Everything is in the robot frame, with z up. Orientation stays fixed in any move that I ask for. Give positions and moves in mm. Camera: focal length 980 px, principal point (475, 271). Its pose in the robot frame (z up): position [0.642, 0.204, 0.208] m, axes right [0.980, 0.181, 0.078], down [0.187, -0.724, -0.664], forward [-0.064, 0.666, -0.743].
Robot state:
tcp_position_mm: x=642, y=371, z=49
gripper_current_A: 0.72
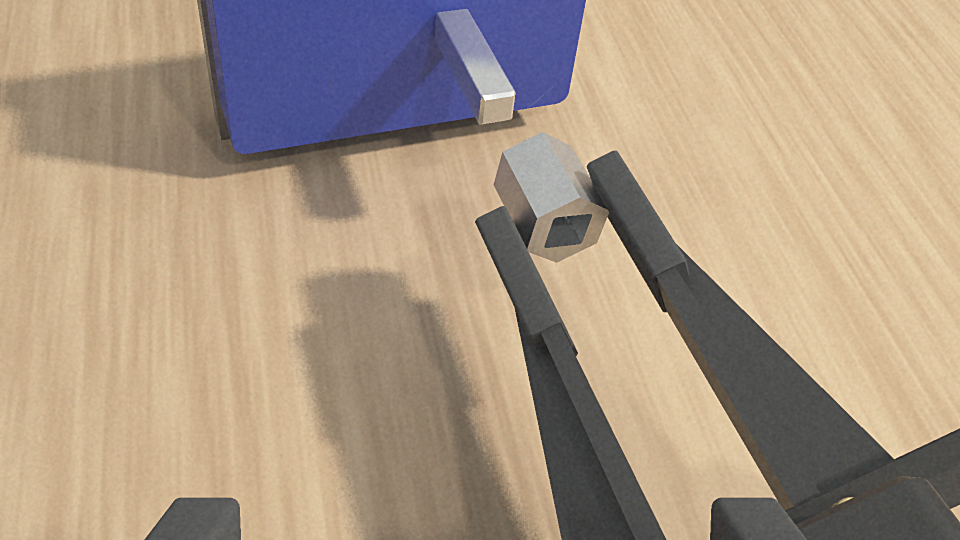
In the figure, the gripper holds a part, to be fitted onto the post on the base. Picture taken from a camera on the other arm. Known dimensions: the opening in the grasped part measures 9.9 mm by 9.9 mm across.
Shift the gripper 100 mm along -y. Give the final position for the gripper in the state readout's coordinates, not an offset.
x=642, y=271, z=49
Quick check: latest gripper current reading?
0.72 A
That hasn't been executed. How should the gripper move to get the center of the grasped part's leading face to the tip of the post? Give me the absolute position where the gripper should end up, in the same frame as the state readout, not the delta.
x=630, y=392, z=47
